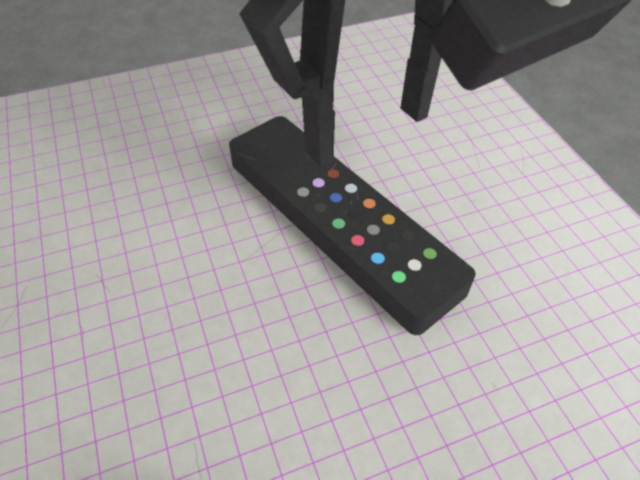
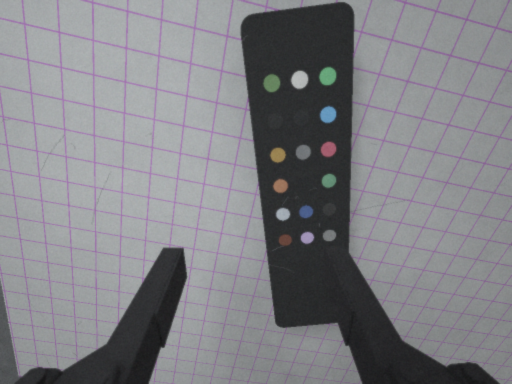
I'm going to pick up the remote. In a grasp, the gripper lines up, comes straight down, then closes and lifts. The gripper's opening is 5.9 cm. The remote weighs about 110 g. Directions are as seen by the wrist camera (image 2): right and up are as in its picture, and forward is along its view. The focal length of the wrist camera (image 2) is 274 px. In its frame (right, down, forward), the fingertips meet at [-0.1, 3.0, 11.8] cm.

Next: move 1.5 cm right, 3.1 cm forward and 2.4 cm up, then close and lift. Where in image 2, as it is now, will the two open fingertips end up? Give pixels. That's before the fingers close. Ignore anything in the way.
[227, 202] and [337, 201]

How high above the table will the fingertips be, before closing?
1.1 cm

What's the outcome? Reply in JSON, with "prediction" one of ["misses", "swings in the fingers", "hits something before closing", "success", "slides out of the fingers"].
{"prediction": "hits something before closing"}

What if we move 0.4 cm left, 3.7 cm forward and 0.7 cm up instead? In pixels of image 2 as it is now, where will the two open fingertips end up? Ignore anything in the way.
[194, 233] and [299, 233]

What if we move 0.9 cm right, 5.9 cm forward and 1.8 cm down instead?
[222, 266] and [314, 265]

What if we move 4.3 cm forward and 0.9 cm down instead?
[204, 257] and [305, 257]

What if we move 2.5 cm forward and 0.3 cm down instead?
[197, 256] and [311, 255]

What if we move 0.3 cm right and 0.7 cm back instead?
[188, 265] and [334, 264]
